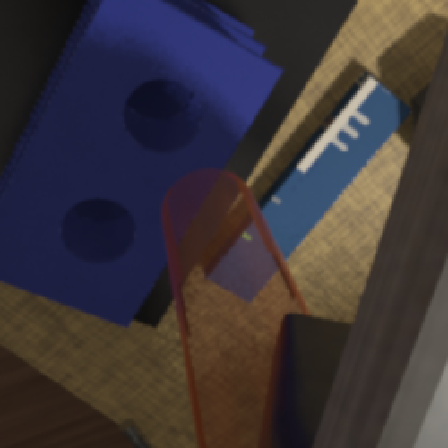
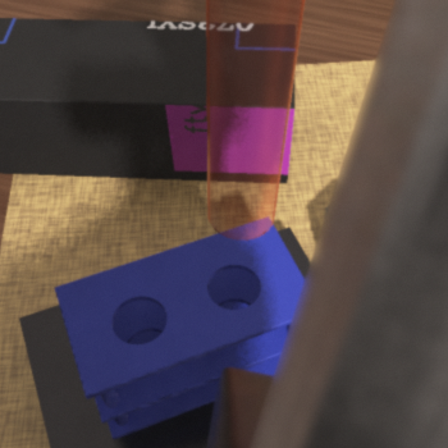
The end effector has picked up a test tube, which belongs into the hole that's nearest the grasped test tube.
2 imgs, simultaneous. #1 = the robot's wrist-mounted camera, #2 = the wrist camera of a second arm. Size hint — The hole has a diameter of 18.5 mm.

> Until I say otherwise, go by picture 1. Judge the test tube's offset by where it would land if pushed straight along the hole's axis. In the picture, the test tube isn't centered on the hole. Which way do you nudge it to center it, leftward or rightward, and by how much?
Leftward, 5 mm

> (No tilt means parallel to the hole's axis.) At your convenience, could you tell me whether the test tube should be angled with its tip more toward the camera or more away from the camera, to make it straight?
Toward

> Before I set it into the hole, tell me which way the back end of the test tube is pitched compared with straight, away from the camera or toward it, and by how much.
Toward the camera by 3°

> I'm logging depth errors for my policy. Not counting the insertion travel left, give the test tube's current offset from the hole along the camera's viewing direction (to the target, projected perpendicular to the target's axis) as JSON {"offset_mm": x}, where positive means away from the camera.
{"offset_mm": 5}

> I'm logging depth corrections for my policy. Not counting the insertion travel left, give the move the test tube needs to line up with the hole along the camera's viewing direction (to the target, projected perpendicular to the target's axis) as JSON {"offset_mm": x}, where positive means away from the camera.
{"offset_mm": -5}
